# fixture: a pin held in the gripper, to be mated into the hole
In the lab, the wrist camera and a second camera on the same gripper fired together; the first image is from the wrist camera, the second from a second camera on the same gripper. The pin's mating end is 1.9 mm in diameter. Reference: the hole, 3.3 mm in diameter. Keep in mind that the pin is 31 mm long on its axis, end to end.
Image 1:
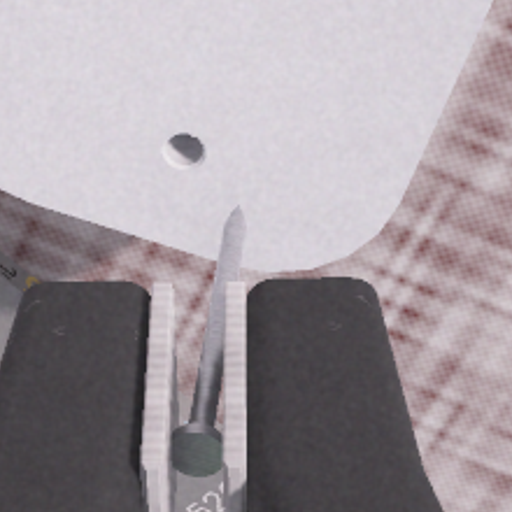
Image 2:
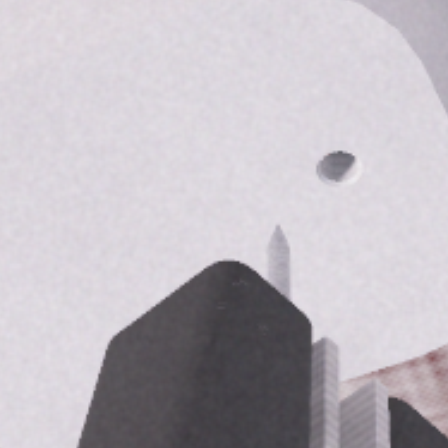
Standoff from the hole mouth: 10.9 mm

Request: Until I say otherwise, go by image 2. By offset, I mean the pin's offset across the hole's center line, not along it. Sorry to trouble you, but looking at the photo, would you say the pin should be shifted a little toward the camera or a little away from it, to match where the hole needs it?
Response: away

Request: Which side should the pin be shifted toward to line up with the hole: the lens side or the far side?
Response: the far side
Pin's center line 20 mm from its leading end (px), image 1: (212, 358)
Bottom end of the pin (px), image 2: (277, 225)
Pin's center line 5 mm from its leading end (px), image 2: (278, 267)
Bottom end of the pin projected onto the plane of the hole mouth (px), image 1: (250, 136)
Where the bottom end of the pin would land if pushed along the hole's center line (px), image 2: (276, 140)
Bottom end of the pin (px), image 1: (238, 206)
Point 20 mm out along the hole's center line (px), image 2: (348, 331)
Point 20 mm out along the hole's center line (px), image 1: (155, 286)
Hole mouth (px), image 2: (339, 169)
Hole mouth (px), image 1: (184, 151)
